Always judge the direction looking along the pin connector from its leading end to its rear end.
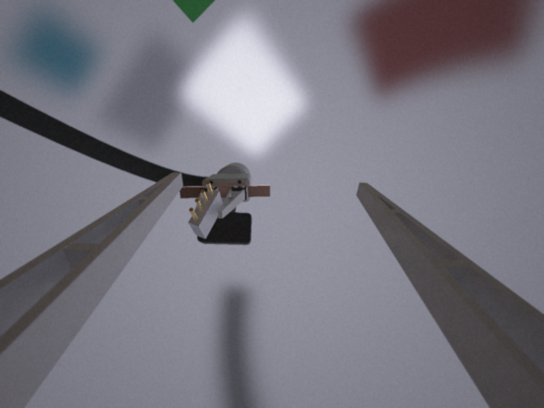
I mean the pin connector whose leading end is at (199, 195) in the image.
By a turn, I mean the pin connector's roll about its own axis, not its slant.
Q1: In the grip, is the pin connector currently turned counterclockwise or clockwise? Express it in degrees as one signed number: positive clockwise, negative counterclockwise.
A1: +23
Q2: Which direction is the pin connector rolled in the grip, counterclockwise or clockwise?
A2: clockwise
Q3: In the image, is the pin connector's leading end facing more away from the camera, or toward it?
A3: toward
